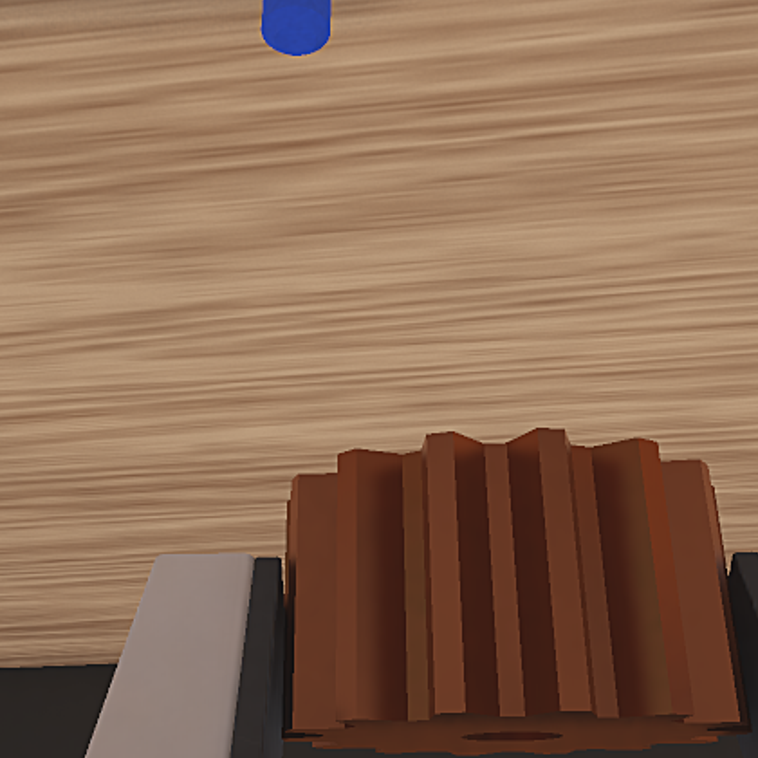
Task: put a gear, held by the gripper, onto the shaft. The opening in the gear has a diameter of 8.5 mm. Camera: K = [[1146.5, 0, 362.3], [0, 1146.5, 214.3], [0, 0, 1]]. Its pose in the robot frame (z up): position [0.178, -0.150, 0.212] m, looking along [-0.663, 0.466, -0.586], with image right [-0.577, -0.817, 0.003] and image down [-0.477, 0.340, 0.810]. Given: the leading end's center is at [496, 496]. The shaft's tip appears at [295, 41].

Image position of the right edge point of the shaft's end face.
[316, 40]
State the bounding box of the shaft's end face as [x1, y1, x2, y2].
[274, 26, 316, 55]
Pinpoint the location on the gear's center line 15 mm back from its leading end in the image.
[507, 670]
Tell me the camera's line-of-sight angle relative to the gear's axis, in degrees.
75
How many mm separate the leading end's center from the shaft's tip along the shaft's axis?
51.7 mm
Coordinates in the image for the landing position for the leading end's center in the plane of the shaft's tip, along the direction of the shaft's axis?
[465, 79]
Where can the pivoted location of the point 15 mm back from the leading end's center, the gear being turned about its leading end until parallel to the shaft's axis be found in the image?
[509, 666]
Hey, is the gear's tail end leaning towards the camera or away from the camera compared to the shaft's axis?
Away
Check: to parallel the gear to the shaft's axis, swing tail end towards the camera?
Yes
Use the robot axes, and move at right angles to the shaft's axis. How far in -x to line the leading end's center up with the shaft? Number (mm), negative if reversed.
-16.7
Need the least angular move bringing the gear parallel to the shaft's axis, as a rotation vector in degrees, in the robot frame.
[4, 5, 0]
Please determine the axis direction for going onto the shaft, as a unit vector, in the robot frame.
[0.00, 0.00, -1.00]
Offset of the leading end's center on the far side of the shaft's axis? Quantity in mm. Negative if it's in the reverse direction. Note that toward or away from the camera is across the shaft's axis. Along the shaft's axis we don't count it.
6.9
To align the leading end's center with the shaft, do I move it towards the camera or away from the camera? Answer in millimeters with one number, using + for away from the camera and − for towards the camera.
-6.9
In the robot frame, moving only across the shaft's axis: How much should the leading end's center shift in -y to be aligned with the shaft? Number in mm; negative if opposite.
-12.5
